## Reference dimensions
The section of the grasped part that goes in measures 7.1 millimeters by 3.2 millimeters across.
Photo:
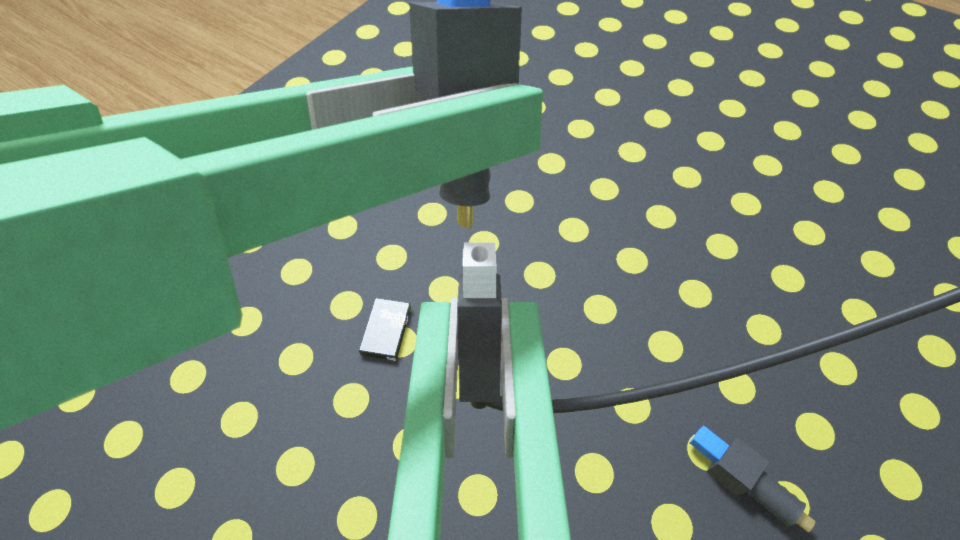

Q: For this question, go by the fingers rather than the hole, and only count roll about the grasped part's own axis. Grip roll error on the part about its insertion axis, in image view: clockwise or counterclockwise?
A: clockwise
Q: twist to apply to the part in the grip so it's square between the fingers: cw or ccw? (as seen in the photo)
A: ccw
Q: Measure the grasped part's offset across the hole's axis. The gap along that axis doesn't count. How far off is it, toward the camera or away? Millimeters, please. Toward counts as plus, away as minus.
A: -11 mm
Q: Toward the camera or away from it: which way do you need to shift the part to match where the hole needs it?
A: Toward
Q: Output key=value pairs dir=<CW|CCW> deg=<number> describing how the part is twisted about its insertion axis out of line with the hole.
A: dir=CCW deg=22
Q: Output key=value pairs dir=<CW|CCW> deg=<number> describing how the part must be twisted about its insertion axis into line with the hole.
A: dir=CW deg=22
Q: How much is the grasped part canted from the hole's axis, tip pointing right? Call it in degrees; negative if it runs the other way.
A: 0
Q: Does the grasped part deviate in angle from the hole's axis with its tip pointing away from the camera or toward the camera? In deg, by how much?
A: toward, 1 degree
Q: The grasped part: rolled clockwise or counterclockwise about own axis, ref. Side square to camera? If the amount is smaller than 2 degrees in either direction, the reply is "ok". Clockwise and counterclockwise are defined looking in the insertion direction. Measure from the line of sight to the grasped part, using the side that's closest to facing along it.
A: counterclockwise
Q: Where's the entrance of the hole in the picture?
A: (479, 253)
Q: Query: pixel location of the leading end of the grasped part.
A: (464, 223)
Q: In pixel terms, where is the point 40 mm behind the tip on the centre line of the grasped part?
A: (463, 55)
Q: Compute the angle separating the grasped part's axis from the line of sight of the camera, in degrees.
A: 65 degrees
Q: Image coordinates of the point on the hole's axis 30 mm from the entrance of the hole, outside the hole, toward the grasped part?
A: (479, 129)
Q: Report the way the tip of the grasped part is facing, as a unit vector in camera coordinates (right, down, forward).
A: [-0.01, 0.87, 0.50]
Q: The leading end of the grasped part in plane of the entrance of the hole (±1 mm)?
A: no
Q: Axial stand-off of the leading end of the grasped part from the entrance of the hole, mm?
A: 3 mm
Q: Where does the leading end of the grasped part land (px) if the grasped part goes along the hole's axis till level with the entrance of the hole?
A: (465, 233)
